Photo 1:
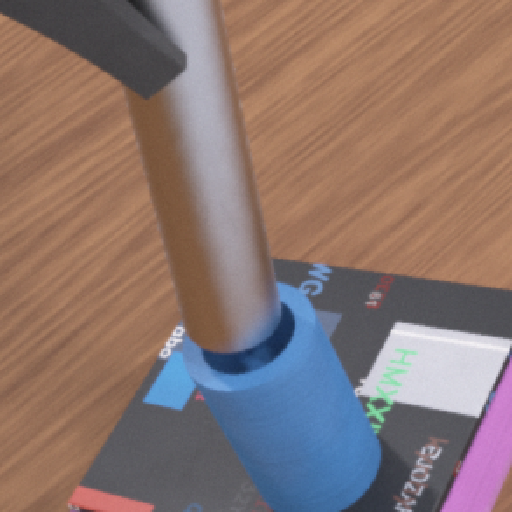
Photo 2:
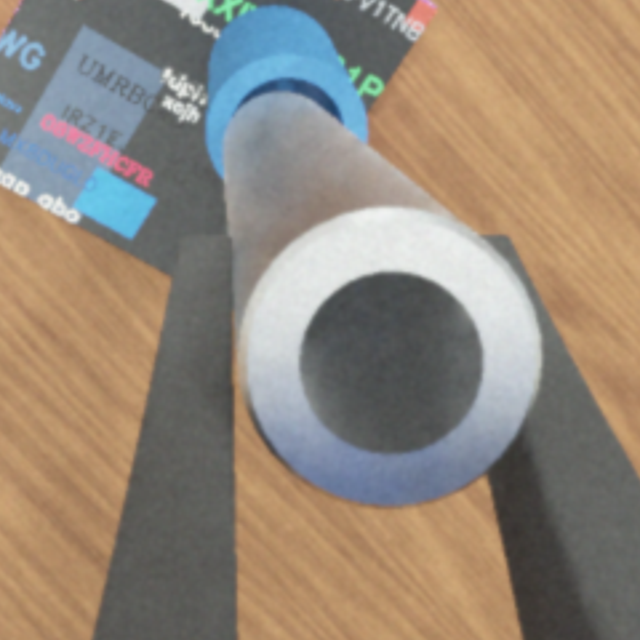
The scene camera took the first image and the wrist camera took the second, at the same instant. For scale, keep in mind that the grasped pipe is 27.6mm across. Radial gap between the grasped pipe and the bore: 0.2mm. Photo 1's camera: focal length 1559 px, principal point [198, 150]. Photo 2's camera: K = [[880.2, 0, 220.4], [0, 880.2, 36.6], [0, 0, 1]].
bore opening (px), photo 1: [247, 335]
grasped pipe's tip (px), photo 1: [232, 315]
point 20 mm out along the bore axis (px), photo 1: [221, 287]
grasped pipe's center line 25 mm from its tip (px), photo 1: [217, 250]
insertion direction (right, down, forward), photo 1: [0.37, 0.71, 0.59]
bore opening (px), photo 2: [286, 132]
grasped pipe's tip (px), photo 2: [280, 150]
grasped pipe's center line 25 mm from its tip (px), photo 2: [290, 168]
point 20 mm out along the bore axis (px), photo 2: [293, 162]
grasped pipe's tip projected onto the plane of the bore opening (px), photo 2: [278, 140]
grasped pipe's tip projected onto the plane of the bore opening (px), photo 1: [241, 331]
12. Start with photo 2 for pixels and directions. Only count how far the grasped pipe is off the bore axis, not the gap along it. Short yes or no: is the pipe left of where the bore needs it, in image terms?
Yes
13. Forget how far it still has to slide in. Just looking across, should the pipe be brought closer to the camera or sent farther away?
closer
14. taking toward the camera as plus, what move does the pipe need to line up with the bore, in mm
+1.4 mm
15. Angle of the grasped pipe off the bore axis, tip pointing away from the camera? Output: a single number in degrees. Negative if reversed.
12
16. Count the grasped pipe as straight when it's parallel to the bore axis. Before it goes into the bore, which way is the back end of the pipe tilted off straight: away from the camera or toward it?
The back end is tilted 12° toward the camera.
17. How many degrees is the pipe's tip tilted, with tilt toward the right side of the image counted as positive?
-3°
